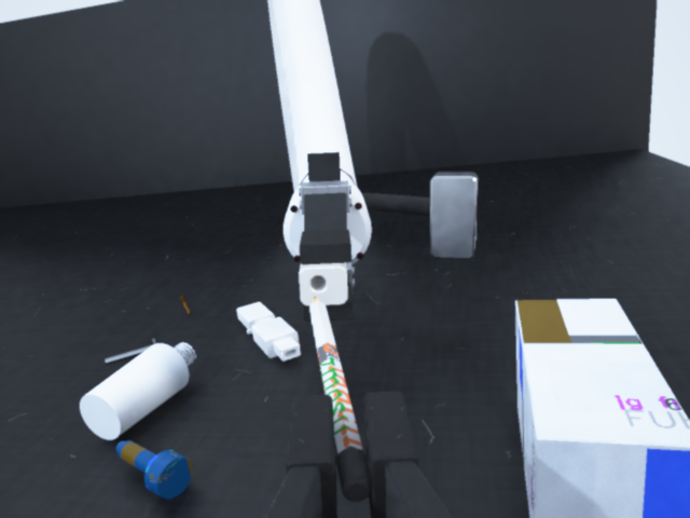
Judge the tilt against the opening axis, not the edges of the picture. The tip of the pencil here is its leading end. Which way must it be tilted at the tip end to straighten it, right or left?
right

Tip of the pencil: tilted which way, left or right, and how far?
6.2° to the left

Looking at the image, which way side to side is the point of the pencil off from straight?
Left

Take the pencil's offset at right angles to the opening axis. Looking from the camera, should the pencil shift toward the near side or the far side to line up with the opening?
Far side

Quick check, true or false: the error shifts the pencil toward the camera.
True

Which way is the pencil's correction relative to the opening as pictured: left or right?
Right

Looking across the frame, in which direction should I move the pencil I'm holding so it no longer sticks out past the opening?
To the right.

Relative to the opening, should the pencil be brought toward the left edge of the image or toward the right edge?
It should be brought toward the right edge.
